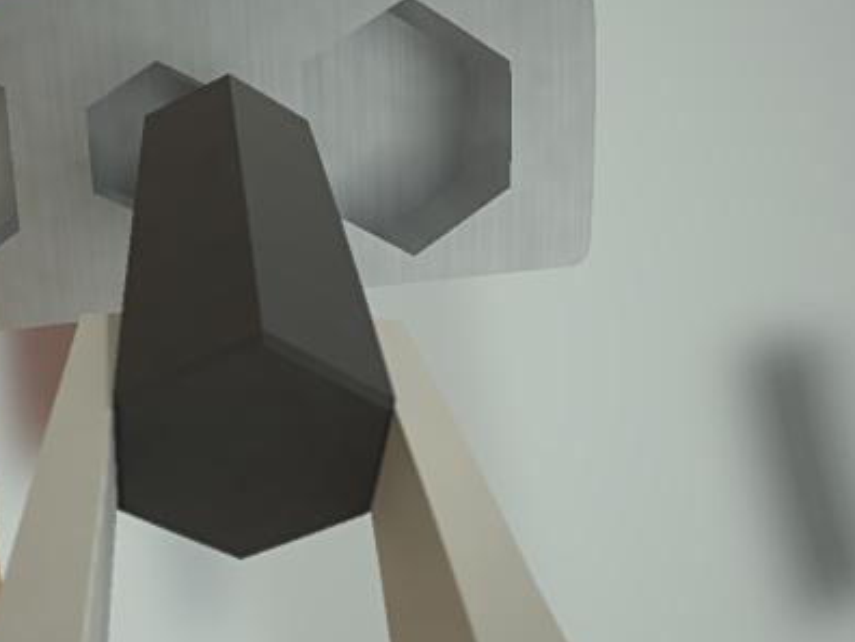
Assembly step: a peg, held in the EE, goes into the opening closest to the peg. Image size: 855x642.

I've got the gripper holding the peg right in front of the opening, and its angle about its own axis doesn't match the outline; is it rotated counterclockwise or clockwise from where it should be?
It's rotated 3.4° clockwise from where it should be.

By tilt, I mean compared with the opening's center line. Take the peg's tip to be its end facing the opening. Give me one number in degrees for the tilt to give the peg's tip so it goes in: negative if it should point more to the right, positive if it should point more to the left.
+10.4°

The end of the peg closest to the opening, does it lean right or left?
It leans right.

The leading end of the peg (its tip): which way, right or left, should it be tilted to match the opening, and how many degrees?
Left, 10.4°

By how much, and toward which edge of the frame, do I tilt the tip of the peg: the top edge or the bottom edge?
16.9° toward the bottom edge

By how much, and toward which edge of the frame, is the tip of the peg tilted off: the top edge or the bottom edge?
16.9° toward the top edge

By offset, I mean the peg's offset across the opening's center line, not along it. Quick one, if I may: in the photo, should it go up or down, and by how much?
Up, 1.2 mm

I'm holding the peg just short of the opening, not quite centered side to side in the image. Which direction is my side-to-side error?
Rightward.

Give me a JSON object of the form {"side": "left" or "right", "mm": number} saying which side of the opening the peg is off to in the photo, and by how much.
{"side": "right", "mm": 10.6}
